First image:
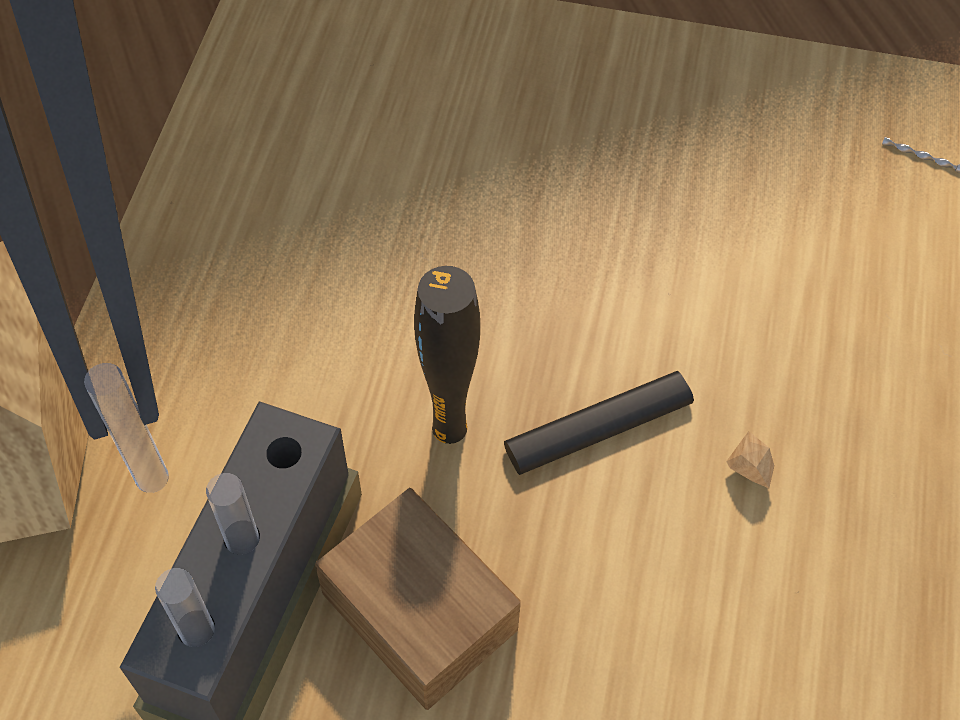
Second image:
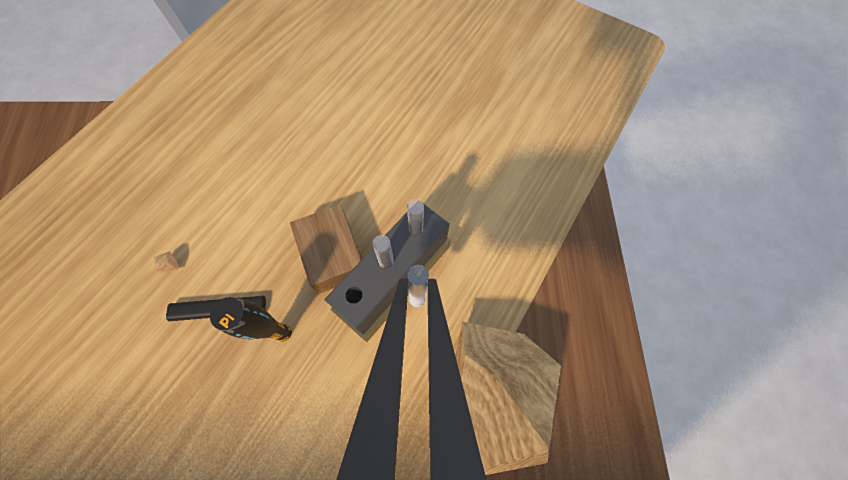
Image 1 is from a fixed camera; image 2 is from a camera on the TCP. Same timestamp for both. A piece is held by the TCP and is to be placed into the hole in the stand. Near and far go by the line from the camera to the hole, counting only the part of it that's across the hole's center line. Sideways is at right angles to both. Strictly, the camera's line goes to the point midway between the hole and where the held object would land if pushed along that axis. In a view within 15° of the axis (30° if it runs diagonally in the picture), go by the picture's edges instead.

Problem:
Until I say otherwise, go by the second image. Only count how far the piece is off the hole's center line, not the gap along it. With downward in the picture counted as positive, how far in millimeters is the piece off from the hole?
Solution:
+2.9 mm

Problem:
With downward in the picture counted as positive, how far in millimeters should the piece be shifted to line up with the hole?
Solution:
-2.9 mm

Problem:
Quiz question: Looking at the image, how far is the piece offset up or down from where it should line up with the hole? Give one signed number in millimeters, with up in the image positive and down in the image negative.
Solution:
-2.9 mm

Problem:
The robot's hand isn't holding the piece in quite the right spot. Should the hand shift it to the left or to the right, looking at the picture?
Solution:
It should shift it to the left.

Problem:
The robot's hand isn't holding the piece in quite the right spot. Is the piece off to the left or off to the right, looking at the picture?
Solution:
It's off to the right.

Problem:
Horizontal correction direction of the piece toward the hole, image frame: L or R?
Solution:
L
